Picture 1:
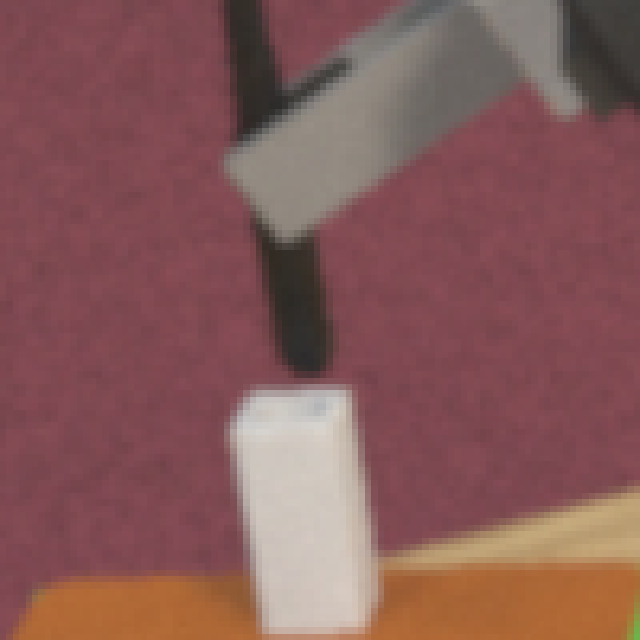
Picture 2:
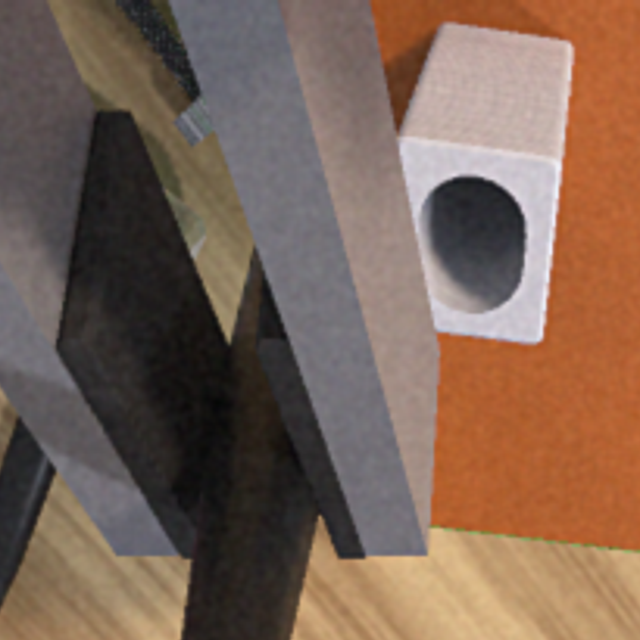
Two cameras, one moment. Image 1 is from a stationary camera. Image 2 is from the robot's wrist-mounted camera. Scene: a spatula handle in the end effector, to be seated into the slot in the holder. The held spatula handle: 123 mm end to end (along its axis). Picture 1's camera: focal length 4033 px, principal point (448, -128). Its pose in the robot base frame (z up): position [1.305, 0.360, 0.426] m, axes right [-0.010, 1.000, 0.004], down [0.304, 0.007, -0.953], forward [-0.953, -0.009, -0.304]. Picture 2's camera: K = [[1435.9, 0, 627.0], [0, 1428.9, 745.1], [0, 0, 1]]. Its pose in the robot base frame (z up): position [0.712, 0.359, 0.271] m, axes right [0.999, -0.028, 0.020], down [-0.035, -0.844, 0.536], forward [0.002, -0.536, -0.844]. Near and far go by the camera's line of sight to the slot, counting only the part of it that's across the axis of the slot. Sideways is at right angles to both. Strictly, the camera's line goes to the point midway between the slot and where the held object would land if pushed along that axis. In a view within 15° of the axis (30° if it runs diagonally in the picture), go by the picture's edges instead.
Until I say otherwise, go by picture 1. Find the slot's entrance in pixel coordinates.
(290, 409)

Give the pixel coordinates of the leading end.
(310, 371)

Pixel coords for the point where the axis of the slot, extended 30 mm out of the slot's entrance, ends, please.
(263, 240)

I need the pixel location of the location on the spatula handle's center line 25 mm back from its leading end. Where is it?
(285, 240)

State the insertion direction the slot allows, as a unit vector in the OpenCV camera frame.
[0.13, 0.95, 0.28]

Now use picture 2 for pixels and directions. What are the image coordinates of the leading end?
(311, 220)

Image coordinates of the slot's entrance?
(471, 246)

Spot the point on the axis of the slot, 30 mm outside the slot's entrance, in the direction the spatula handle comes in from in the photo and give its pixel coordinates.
(437, 403)

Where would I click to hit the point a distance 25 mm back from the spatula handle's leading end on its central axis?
(288, 347)

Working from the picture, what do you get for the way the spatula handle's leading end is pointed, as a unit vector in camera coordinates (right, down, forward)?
[-0.10, -0.65, 0.75]

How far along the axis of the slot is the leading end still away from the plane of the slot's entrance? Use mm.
0.4 mm

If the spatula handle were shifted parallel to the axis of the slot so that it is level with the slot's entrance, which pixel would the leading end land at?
(312, 219)

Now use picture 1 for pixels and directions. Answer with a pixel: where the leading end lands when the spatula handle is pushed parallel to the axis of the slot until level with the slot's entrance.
(310, 373)

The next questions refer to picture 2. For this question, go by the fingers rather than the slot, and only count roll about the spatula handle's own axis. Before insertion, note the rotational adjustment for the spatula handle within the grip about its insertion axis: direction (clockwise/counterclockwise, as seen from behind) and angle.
Counterclockwise, 8°

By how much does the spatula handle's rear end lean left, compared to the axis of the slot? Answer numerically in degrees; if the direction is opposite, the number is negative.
-5

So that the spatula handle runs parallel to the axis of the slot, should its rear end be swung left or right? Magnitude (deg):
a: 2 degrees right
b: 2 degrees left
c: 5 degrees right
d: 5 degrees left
d

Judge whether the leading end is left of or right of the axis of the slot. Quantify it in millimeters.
13.6 mm left

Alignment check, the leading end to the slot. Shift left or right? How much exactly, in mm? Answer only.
13.6 mm right

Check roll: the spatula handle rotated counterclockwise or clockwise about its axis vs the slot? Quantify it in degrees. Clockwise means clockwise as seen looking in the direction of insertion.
1 degree counterclockwise
